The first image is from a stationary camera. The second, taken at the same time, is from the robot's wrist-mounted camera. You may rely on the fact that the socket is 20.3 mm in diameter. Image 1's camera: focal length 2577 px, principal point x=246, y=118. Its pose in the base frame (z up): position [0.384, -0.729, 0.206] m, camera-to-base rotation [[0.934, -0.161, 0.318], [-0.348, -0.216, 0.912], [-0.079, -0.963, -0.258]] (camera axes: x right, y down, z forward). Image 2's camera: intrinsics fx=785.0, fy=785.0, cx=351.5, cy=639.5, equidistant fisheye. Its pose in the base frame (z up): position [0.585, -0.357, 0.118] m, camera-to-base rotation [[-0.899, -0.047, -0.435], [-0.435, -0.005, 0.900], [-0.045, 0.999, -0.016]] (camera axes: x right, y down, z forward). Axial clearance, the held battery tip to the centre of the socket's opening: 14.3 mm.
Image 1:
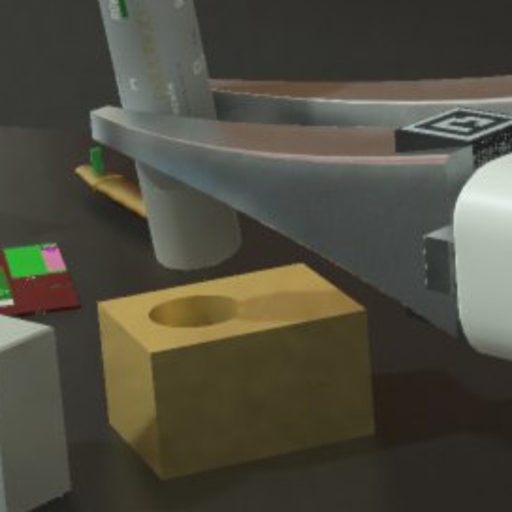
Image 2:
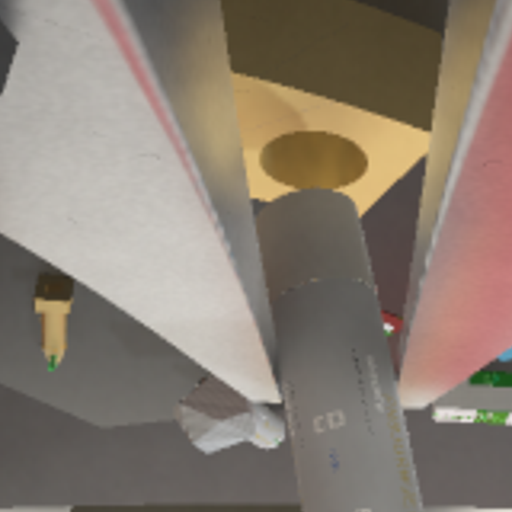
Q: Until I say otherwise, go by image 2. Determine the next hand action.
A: Tilt the held battery's rear end 12 degrees left and 5 degrees away from the camera, pivoting on its tip. Shift the held battery 2.2 mm away from the camera. Then slide it straight in.
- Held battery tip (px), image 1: x=199, y=248
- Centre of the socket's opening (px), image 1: x=196, y=311
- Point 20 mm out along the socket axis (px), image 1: x=188, y=220
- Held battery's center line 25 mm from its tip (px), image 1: x=176, y=143
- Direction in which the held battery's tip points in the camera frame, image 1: [0.17, 0.88, 0.45]
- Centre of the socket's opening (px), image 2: x=313, y=162
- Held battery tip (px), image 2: x=306, y=217
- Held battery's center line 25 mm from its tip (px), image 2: x=329, y=335
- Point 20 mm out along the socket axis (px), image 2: x=306, y=250
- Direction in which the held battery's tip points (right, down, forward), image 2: [-0.17, -0.98, 0.09]
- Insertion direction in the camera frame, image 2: [0.04, -1.00, 0.02]
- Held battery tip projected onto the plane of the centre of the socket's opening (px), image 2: x=311, y=155
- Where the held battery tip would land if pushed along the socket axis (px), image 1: x=204, y=312
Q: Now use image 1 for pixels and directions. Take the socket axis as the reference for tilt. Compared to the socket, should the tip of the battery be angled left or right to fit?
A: Left.
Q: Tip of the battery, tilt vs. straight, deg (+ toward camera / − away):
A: -12°
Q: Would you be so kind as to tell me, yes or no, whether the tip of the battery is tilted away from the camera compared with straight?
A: Yes
